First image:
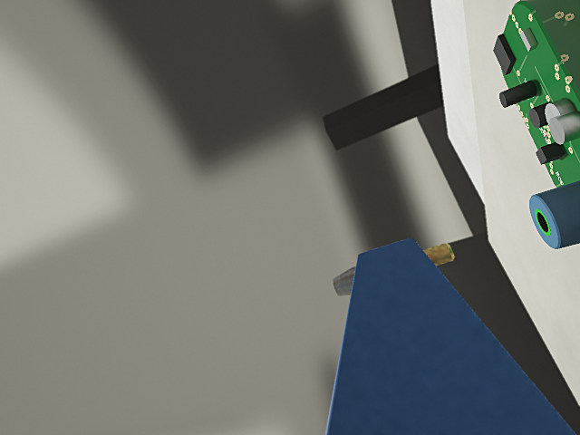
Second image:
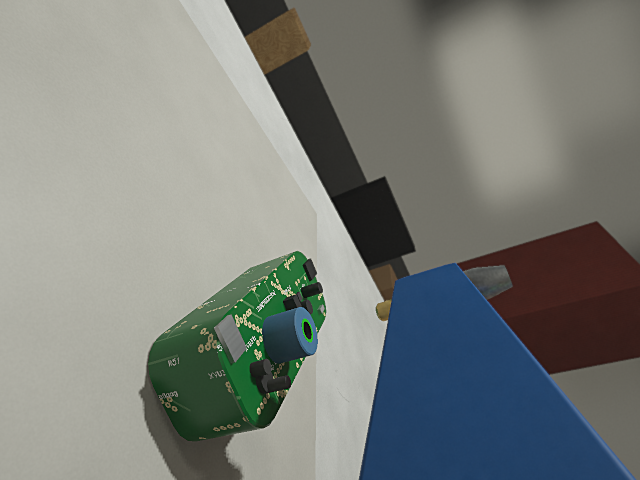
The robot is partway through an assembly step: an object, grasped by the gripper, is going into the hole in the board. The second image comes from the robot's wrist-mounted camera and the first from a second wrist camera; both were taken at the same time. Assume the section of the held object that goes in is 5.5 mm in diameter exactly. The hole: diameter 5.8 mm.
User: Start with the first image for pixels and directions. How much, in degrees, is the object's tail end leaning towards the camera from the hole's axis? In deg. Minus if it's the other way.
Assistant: -1
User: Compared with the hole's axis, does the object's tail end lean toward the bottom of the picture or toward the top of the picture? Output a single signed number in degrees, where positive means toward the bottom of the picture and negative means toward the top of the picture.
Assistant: 2
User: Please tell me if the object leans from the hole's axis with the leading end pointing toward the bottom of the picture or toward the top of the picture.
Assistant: Up
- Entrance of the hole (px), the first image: (542, 222)
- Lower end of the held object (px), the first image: (451, 250)
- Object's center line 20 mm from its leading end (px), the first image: (385, 271)
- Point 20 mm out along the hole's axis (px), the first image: (463, 244)
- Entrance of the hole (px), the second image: (307, 330)
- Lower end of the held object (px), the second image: (378, 313)
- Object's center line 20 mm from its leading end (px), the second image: (445, 293)
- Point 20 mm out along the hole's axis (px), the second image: (366, 313)
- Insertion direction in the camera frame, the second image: [-0.89, 0.32, 0.33]
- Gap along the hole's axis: 23.6 mm
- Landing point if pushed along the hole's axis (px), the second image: (307, 332)
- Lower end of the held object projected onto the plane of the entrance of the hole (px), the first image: (544, 224)
